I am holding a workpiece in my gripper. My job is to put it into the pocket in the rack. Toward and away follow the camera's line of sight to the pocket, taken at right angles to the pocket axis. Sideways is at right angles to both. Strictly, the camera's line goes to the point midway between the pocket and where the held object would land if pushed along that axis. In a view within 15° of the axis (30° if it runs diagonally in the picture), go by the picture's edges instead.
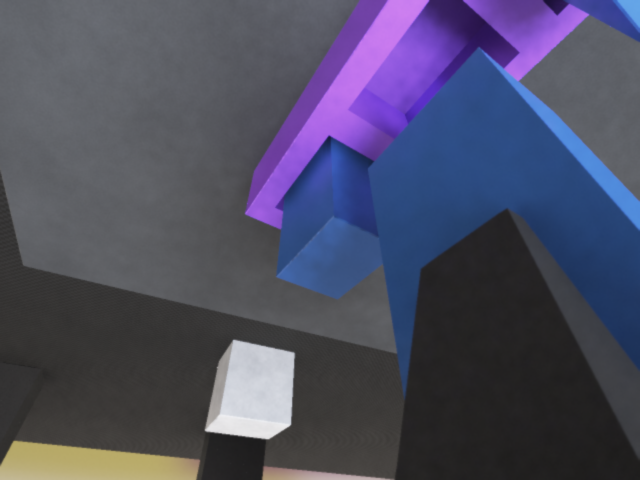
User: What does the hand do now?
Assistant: It's lined up and straight, so push it straight in.
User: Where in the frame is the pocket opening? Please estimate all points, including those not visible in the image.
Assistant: [428, 83]
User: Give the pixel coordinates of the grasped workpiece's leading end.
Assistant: [454, 142]
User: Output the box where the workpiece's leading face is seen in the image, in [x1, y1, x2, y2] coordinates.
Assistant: [367, 46, 553, 207]
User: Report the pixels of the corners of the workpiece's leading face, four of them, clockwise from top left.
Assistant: [478, 46], [553, 112], [437, 207], [367, 167]
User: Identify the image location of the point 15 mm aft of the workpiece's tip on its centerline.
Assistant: [472, 178]
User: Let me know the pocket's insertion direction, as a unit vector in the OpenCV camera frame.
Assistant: [0.01, -0.73, 0.69]
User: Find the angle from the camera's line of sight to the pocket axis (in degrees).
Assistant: 28.2
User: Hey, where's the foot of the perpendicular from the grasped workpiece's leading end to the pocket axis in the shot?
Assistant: [456, 138]
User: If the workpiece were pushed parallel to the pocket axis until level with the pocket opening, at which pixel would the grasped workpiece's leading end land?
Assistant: [426, 86]
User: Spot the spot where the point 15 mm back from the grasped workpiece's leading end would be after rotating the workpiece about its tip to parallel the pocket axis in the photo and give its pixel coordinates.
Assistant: [472, 178]
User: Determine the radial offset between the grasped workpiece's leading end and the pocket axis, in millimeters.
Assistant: 1.0
